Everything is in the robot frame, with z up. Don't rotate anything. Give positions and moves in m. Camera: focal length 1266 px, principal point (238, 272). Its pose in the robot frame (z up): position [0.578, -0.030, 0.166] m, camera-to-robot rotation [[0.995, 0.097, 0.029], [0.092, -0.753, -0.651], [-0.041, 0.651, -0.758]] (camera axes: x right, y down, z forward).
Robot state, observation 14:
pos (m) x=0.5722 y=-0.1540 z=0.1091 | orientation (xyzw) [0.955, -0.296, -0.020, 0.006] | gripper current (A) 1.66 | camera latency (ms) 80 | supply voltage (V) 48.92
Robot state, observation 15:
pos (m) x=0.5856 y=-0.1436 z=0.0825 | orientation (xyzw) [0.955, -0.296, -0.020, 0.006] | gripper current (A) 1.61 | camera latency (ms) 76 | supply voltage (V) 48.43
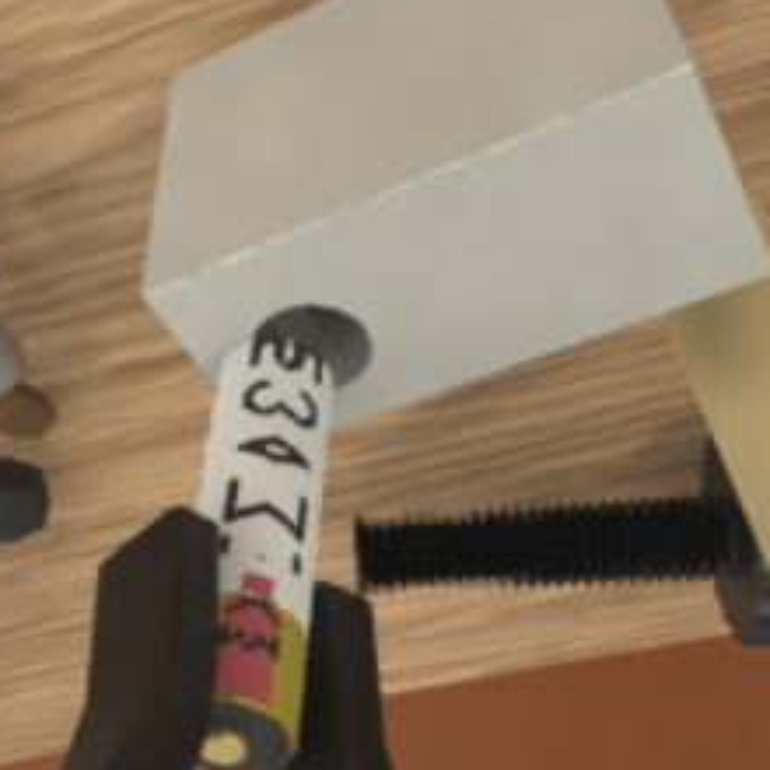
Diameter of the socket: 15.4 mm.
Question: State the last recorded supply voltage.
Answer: 48.43 V
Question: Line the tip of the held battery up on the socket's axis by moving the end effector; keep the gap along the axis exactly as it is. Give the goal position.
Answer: x=0.5894 y=-0.1393 z=0.0825
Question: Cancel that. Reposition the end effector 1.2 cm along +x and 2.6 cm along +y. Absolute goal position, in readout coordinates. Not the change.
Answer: x=0.5976 y=-0.1176 z=0.0825
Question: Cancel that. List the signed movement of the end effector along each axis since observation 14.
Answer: x=0.0134 y=0.0104 z=-0.0266
